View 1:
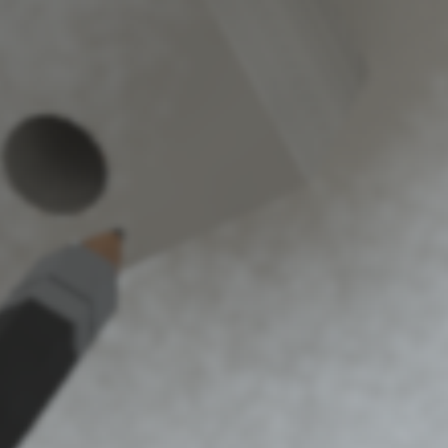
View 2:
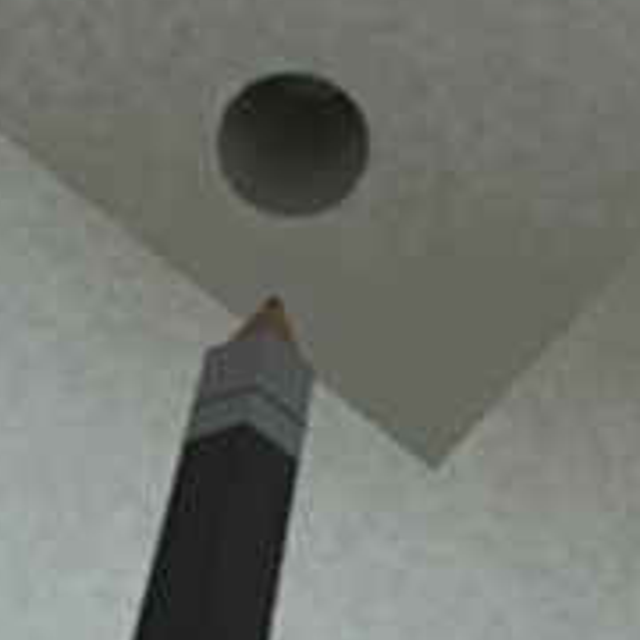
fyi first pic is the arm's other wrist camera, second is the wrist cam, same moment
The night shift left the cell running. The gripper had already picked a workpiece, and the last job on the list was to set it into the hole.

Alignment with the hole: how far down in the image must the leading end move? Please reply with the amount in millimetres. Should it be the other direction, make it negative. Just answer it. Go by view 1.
-4.6
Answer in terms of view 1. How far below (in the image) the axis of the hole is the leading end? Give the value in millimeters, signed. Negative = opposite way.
4.6
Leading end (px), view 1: [119, 231]
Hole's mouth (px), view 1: [54, 166]
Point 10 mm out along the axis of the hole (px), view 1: [24, 197]
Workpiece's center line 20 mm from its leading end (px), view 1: [62, 304]
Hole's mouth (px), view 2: [292, 146]
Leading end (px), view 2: [274, 302]
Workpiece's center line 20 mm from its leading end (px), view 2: [248, 424]
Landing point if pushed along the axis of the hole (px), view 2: [281, 268]
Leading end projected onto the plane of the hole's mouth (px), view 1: [135, 211]
